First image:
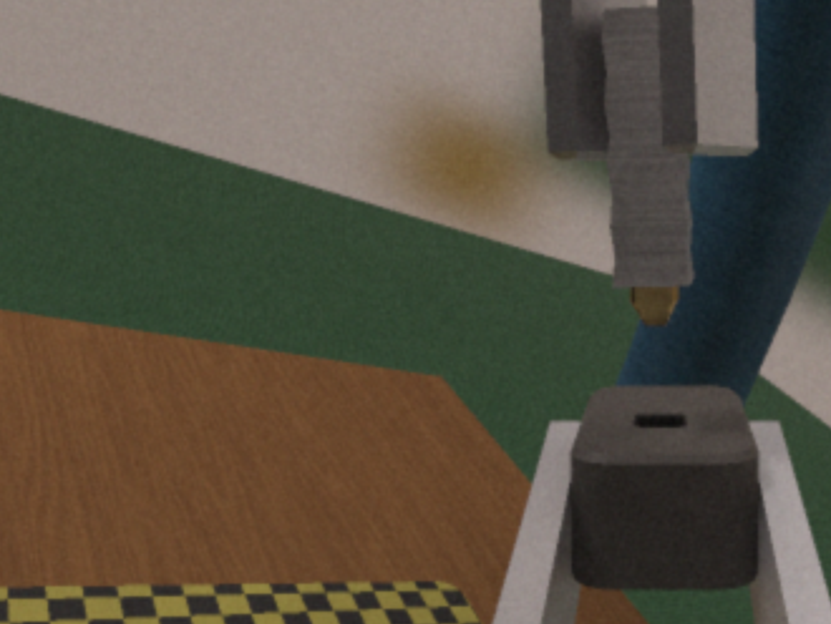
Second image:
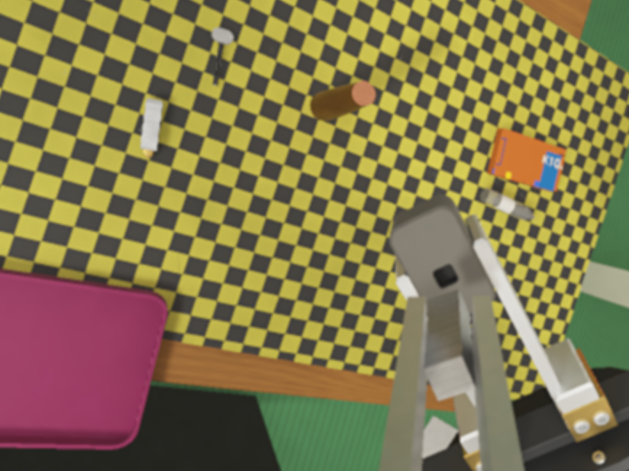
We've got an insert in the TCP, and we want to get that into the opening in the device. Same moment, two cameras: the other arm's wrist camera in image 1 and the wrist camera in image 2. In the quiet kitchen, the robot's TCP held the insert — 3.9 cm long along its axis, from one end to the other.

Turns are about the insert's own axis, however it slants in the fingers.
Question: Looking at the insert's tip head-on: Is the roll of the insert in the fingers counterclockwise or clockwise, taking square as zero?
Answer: Clockwise
